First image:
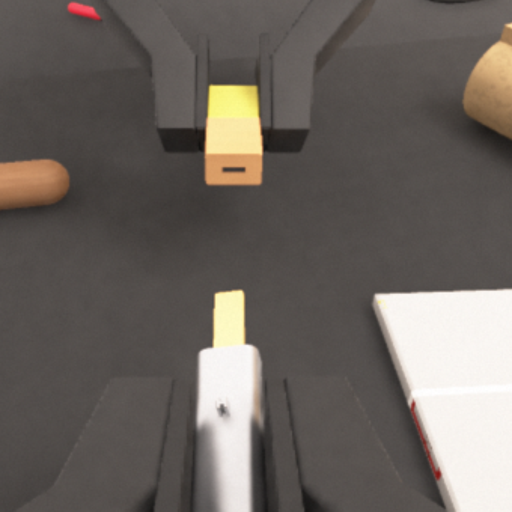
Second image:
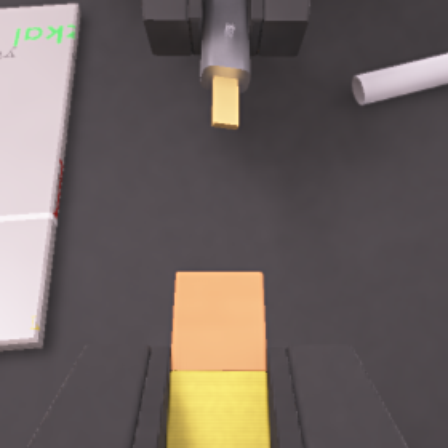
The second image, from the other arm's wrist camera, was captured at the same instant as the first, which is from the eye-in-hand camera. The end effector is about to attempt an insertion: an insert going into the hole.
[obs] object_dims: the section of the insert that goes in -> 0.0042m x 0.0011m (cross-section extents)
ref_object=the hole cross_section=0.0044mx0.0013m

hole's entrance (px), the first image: x=233, y=169
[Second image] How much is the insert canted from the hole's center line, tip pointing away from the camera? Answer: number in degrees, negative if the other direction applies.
0
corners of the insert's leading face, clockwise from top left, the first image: x=215, y=293, x=242, y=290, x=243, y=294, x=216, y=298
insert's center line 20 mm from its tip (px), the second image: x=225, y=45
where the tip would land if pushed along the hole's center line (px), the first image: x=229, y=172
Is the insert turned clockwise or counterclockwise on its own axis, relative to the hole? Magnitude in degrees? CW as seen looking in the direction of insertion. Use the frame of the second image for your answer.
10 deg counterclockwise
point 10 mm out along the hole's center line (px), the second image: x=219, y=220
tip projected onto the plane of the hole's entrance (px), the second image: x=225, y=289
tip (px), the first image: x=229, y=294
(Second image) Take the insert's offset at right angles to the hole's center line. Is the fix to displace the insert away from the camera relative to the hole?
No
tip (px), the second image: x=225, y=125
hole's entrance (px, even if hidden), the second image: x=219, y=286
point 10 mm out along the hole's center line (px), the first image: x=233, y=206
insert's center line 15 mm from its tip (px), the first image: x=229, y=388
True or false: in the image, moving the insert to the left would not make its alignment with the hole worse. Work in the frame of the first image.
False
